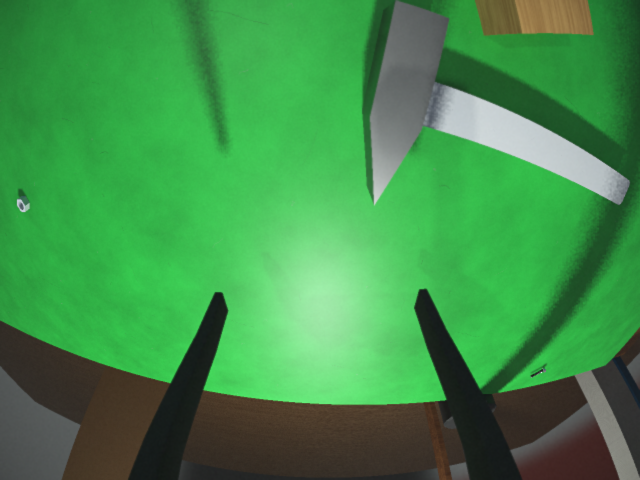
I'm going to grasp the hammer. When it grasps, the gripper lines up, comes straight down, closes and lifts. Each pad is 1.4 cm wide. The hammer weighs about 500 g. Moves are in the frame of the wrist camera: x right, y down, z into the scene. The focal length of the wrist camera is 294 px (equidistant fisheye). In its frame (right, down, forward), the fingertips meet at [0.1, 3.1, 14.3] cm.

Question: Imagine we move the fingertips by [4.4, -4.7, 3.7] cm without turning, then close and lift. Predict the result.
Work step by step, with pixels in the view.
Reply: Open fingertips: [313, 216] and [460, 215]
Their height above the table: 0.5 cm
Way in: clear.
Between the pads: nothing. They close 1.1 cm to the side of it.
Answer: The fingers miss it, and close on air.

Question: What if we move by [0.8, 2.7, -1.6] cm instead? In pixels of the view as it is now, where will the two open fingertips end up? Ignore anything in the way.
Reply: [234, 363] and [437, 357]

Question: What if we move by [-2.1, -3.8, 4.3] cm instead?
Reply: [215, 231] and [364, 228]

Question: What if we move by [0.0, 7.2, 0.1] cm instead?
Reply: [236, 418] and [405, 415]

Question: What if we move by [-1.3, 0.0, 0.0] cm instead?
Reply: [203, 300] and [392, 299]

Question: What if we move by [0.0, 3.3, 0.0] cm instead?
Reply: [229, 360] and [412, 357]

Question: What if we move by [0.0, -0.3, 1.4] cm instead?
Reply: [233, 291] and [408, 288]

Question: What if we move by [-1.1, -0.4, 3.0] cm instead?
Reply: [224, 285] and [384, 283]
